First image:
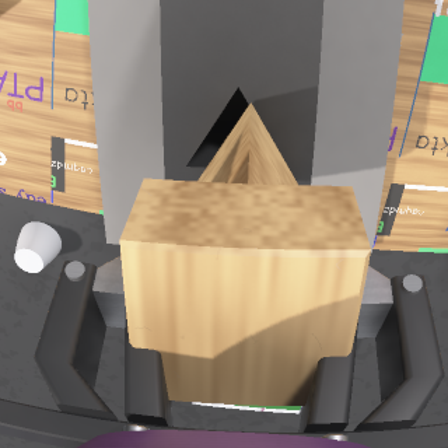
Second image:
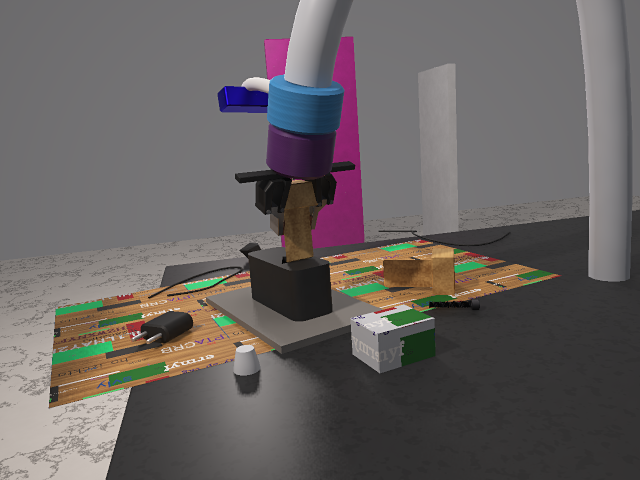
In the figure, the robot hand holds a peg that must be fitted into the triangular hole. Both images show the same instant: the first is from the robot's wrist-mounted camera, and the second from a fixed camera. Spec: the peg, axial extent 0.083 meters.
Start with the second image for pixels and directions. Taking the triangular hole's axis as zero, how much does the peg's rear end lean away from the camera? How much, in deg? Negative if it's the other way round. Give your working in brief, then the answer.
If it were straight, the peg would be seen about 76° from end-on
It's seen about 78° from end-on
Its rear end leans 78 - 76 = 2° farther from the camera, so its tip points closer to the camera
So: 2
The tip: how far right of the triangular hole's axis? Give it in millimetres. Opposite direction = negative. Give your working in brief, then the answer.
Tip at (296, 258), triangular hole at (291, 259)
Gap along the axis ≈ 0.6 mm
Pushed straight in, it lands at (296, 259)
Its miss has a component of 5.1 px right
Scale that way ≈ 0.92 px/mm
Offset = 5.1 / 0.92 = 5.5 mm
So: 5.5
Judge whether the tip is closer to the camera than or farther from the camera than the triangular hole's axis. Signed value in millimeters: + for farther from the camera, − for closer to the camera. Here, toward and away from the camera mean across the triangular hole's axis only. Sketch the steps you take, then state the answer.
The second image: tip at (296, 258), triangular hole at (291, 259)
The first image: tip at (249, 156), triangular hole at (237, 142)
Let g be the gap along the axis, d the offset away from the second image's camera, and s the offset to the right in the second image
s ≈ 5.5 mm
In the second image it looks 0.1 mm out along the axis: 0.97 g + 0.24 d = 0.1
In the first image it looks 4.0 mm out along the axis: 0.45 g - 0.81 d + 0.38 s = 4.0
Solving: g = 0.6 mm, d = -2.0 mm
So: -2.0
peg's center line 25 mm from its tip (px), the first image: (247, 194)
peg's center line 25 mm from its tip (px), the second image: (294, 236)
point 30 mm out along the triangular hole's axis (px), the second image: (288, 232)
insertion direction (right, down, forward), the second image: [0.07, 0.98, 0.19]
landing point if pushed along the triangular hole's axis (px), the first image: (249, 155)
